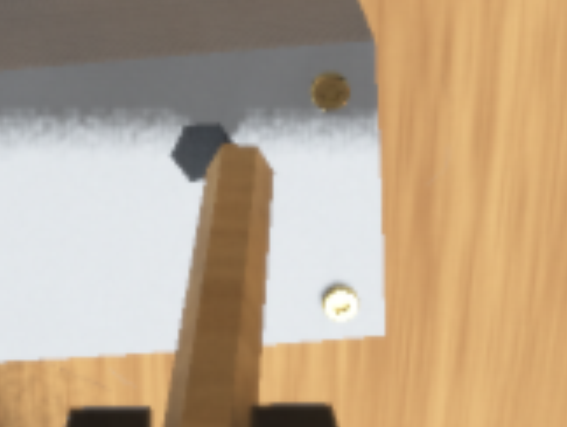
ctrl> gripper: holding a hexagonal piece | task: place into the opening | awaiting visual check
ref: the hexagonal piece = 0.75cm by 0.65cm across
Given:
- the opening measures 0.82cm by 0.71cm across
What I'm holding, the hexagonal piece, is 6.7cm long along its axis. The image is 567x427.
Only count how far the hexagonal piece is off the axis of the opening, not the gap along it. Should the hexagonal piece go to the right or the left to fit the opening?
It should go to the left.
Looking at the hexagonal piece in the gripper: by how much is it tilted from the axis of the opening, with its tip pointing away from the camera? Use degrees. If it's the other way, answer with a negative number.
-4
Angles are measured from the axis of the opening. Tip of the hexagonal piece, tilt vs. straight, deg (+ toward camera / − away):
4°
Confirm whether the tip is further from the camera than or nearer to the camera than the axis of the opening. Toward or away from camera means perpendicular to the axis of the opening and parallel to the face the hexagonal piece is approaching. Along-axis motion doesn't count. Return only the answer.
Nearer
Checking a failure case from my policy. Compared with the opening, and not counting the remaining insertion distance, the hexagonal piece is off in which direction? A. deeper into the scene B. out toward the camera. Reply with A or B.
B
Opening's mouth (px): [204, 152]
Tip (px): [240, 169]
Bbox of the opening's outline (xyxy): [171, 123, 237, 181]
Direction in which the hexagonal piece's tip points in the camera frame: [0.09, -0.45, 0.89]
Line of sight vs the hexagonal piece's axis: 27°
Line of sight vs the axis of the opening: 23°
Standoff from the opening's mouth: 8.3 mm
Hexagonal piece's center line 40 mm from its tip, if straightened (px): [249, 362]
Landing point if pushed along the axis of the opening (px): [238, 141]
